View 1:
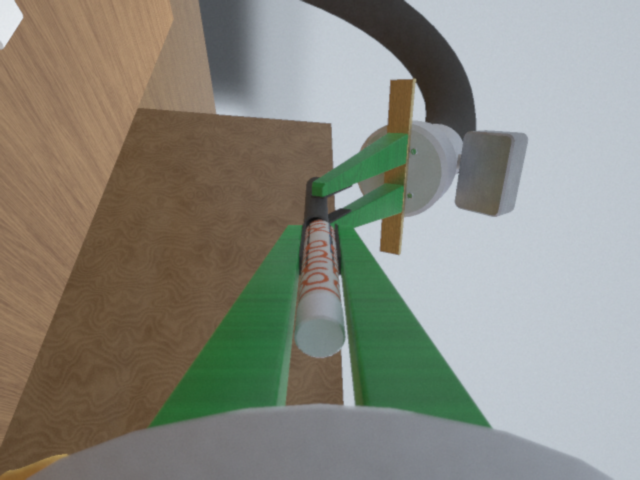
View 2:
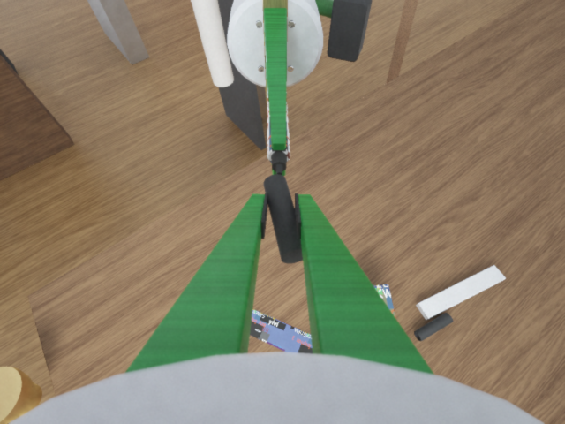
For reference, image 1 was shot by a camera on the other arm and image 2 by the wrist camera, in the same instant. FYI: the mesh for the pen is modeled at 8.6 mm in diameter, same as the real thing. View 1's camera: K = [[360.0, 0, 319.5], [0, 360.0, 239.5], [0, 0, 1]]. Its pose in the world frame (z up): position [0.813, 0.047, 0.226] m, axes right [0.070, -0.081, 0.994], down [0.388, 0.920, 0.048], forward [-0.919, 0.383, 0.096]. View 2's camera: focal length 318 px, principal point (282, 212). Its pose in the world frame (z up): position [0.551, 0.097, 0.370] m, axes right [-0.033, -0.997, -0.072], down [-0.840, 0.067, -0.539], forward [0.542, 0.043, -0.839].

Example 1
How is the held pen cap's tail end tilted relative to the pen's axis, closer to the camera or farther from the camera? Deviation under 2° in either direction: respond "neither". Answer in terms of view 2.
neither

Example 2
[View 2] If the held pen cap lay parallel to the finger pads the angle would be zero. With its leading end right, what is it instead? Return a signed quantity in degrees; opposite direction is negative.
-12

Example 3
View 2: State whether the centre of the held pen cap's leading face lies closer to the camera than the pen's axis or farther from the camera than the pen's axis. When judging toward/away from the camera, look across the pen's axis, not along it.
farther

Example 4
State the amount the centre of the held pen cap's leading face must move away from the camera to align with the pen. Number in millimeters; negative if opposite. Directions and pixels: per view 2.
-1.9

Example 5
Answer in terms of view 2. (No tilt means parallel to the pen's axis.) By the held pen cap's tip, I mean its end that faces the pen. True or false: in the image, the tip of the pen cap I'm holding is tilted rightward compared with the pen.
False

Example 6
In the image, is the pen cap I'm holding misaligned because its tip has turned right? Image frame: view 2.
No
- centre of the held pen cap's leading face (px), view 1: (315, 226)
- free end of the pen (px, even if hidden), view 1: (319, 223)
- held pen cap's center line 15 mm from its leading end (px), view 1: (316, 210)
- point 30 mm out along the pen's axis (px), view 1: (319, 204)
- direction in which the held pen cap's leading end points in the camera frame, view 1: [0.00, 0.54, -0.84]
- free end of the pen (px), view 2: (279, 174)
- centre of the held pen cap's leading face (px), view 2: (274, 181)
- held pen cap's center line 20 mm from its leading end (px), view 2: (282, 212)
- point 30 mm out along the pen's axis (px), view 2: (280, 221)
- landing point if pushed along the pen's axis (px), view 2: (274, 176)
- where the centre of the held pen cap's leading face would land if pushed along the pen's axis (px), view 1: (315, 228)

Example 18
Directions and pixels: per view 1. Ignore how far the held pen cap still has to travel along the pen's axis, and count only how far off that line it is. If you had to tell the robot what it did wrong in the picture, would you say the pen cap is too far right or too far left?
I'd say it's too far left.

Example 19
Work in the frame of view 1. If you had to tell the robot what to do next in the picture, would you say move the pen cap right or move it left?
I'd say move it right.
